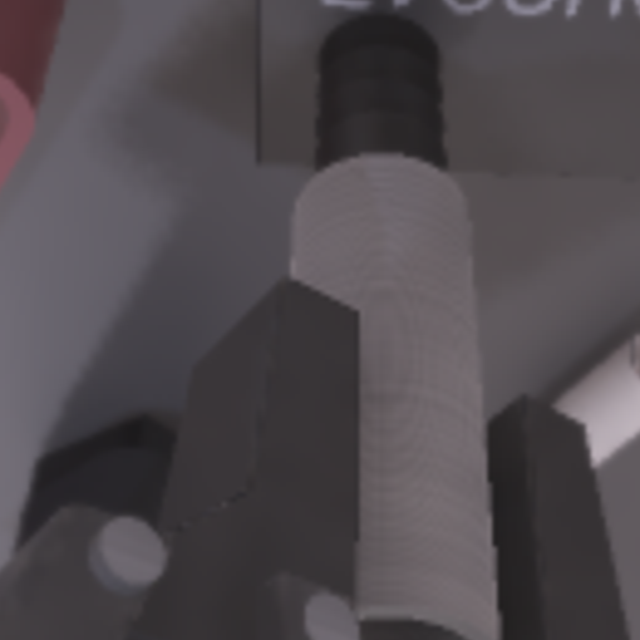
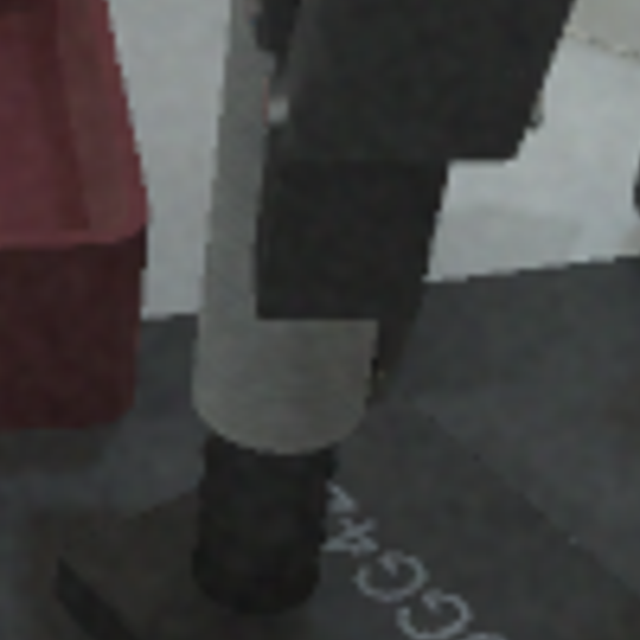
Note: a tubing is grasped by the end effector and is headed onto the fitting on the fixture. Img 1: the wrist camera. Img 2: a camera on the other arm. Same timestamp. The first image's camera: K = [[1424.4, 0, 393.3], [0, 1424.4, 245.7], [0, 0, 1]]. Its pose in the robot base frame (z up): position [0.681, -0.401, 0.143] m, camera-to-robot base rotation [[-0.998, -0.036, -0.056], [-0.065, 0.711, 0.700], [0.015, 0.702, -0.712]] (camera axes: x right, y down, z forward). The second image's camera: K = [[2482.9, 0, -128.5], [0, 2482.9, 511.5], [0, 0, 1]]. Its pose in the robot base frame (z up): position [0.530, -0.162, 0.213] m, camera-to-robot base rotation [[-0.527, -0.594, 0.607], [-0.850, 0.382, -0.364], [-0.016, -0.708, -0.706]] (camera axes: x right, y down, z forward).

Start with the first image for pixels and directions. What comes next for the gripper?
It's lined up and straight, so guide it straight on.
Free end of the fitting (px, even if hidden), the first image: (380, 197)
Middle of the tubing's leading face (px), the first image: (381, 217)
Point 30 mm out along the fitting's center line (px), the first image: (383, 420)
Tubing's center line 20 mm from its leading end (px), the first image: (382, 363)
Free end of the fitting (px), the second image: (274, 418)
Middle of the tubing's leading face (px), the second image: (277, 396)
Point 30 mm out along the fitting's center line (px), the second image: (305, 193)
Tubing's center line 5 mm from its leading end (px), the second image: (282, 360)
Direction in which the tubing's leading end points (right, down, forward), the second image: [0.02, 0.71, 0.71]
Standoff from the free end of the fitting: 3.2 mm
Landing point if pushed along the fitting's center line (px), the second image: (274, 418)
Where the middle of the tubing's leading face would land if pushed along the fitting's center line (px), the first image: (380, 197)
